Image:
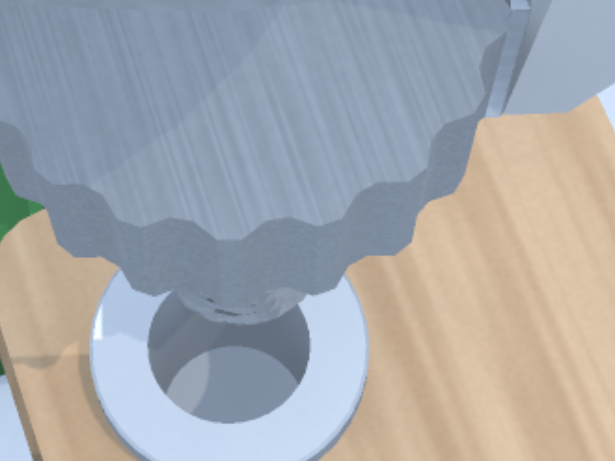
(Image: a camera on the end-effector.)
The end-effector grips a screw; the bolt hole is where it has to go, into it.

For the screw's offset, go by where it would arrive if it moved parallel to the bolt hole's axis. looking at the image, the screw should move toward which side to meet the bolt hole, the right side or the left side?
the left side
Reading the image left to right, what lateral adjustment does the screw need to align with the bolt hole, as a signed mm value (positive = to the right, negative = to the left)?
-1.9 mm
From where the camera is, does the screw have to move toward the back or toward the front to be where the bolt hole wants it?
front
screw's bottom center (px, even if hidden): [242, 251]
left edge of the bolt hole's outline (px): [147, 349]
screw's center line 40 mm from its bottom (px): [234, 62]
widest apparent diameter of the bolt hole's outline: 162 px
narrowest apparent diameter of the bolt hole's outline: 154 px
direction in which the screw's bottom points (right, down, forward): [0.04, 0.35, 0.94]
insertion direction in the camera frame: [0.04, 0.35, 0.94]
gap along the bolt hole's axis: 17.6 mm
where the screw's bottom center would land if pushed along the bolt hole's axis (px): [245, 310]
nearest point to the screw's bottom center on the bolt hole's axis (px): [224, 288]
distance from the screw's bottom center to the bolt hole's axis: 4.2 mm
